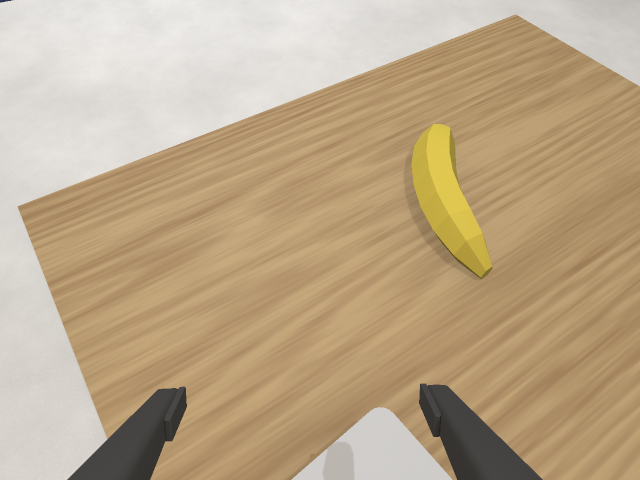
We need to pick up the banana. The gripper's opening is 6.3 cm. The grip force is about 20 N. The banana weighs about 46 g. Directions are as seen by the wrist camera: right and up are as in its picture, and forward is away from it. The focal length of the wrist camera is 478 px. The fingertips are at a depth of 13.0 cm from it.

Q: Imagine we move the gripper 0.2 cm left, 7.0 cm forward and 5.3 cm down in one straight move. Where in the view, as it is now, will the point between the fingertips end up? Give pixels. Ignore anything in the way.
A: [304, 467]

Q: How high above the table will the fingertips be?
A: 0.7 cm

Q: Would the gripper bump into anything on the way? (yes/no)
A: yes
